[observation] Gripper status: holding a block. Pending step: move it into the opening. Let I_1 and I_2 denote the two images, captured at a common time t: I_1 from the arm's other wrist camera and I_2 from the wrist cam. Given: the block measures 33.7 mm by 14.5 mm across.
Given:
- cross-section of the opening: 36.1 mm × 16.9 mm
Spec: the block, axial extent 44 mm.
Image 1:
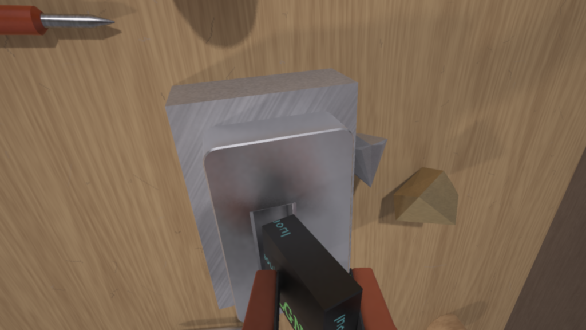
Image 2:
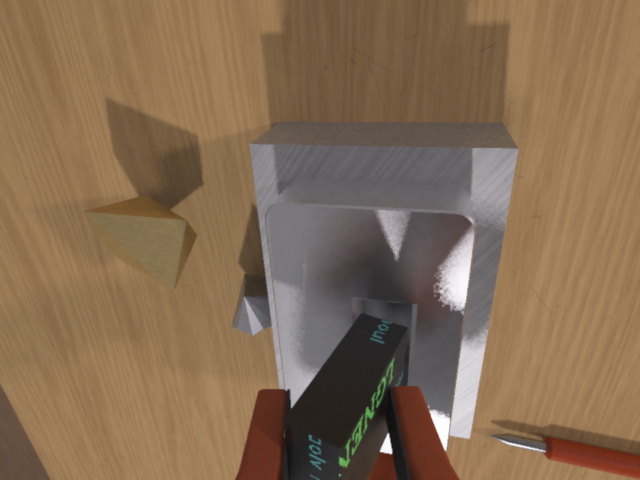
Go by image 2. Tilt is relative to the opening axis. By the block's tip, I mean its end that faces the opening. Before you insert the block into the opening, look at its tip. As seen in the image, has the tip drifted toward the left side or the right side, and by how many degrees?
The right side, 15 degrees
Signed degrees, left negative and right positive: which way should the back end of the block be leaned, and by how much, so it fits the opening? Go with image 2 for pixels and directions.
+15°
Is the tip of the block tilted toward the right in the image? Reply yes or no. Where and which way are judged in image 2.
yes
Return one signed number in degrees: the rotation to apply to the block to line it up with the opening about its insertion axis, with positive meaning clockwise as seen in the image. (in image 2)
-2
